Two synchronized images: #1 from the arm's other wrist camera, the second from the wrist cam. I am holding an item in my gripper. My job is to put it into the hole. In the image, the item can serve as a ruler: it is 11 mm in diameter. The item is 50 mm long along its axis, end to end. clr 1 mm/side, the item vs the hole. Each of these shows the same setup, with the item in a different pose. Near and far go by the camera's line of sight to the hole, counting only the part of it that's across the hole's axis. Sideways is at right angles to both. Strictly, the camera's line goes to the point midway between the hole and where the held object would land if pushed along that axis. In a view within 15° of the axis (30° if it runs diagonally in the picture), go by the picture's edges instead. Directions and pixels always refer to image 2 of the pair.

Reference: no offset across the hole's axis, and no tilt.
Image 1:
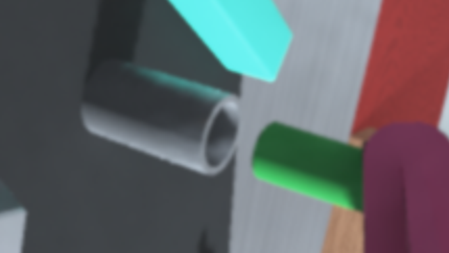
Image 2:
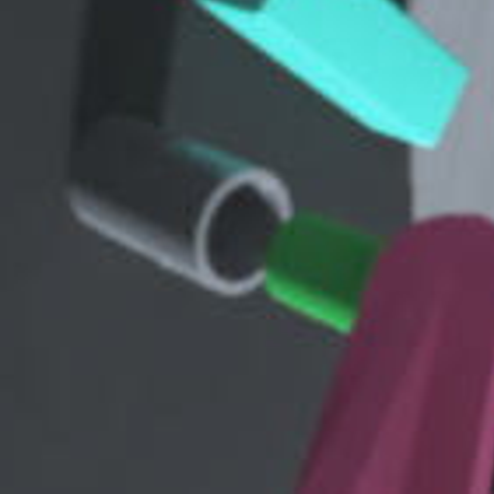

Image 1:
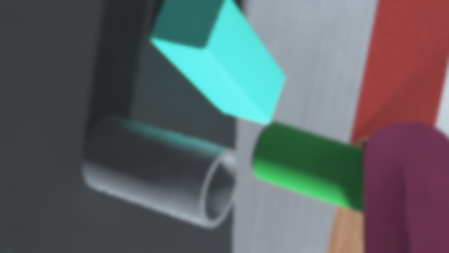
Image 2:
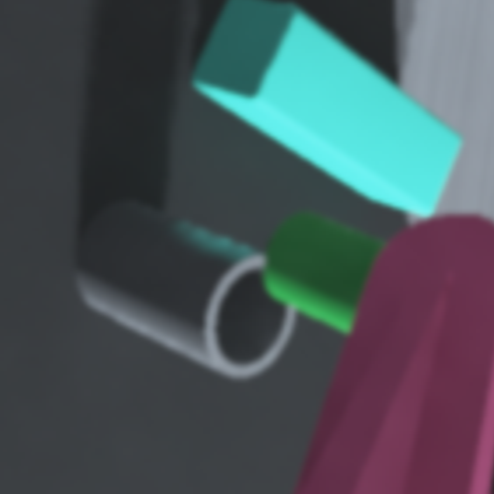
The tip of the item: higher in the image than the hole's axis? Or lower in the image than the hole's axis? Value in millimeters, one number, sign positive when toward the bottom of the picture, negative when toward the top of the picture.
-8.9
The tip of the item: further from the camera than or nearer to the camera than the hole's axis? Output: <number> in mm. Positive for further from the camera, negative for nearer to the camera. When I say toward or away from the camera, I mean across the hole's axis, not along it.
-6.0
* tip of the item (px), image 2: (292, 254)

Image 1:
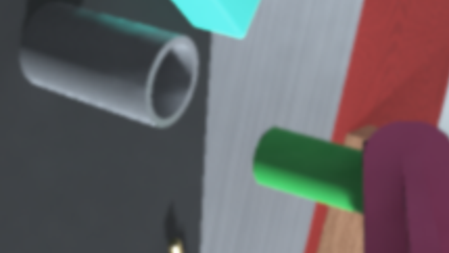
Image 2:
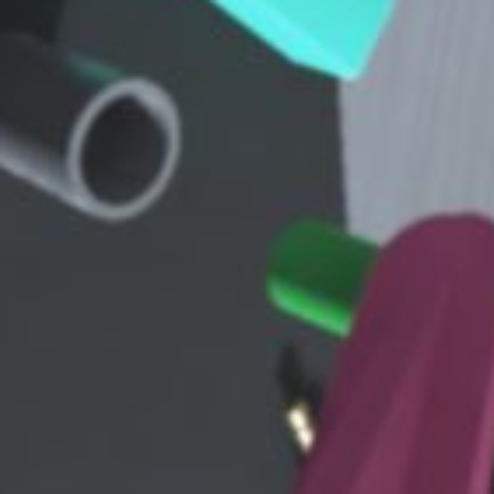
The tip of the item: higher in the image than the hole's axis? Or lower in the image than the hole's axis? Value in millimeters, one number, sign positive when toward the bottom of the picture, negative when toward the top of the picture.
+3.6
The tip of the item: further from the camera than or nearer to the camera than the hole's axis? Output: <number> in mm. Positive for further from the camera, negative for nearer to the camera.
+22.1
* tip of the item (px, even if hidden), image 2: (297, 263)

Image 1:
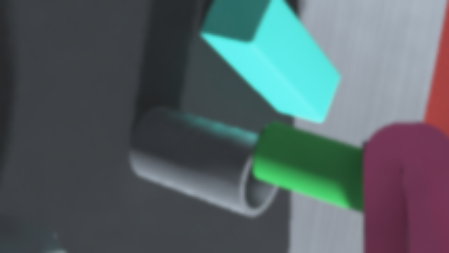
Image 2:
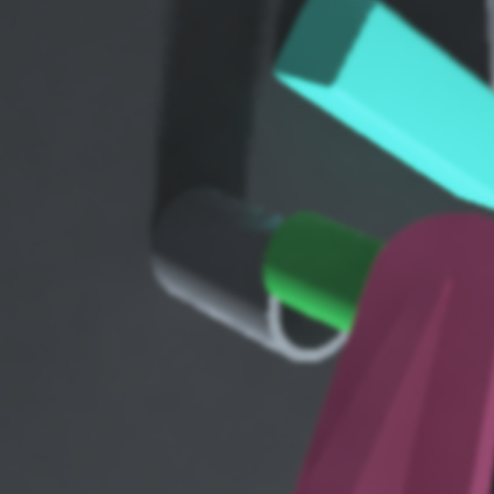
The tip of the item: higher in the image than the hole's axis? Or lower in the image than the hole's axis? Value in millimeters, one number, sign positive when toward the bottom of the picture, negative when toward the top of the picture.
-3.9
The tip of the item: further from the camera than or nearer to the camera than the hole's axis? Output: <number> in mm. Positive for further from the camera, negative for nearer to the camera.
-10.1
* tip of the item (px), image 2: (292, 254)

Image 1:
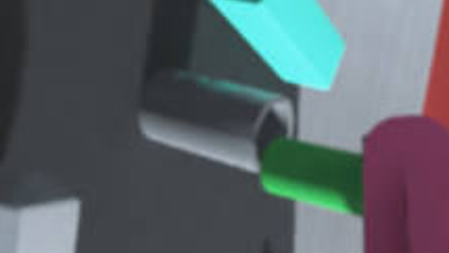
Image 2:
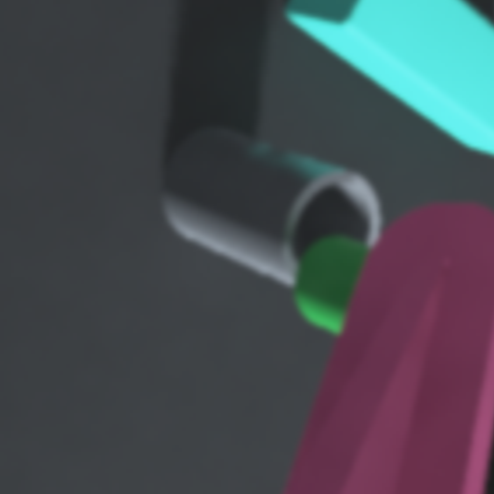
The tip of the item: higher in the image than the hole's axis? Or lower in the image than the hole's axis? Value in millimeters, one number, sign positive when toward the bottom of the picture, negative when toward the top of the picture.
+5.4
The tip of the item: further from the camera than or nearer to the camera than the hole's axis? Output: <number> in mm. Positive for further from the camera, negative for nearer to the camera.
-0.5
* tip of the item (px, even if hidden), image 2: (328, 279)

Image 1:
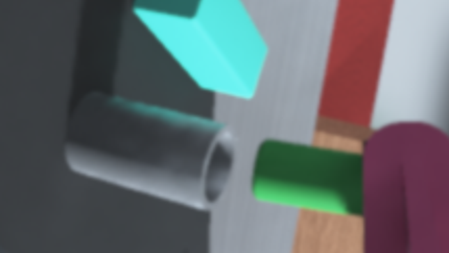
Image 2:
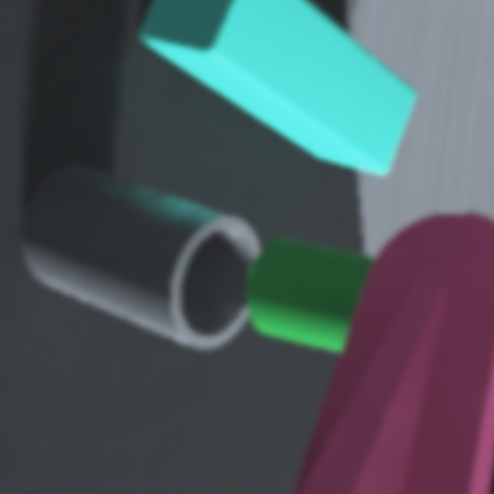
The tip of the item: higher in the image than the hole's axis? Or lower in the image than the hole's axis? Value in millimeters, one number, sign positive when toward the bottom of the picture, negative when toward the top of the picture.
-1.9
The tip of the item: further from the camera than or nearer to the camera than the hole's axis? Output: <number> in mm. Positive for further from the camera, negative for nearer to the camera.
+0.9
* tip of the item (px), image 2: (268, 284)
